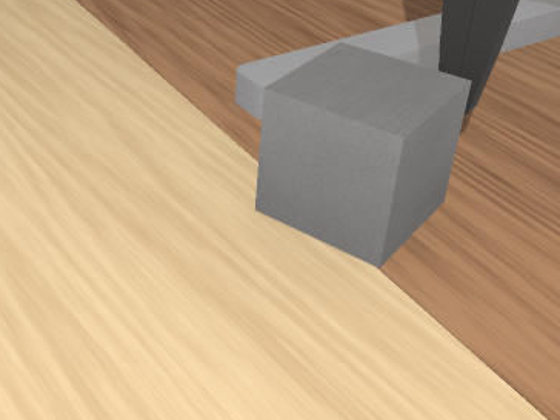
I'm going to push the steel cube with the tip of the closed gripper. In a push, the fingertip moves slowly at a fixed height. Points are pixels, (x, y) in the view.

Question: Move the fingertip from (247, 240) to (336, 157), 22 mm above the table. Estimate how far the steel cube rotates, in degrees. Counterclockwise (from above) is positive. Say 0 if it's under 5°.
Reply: 0
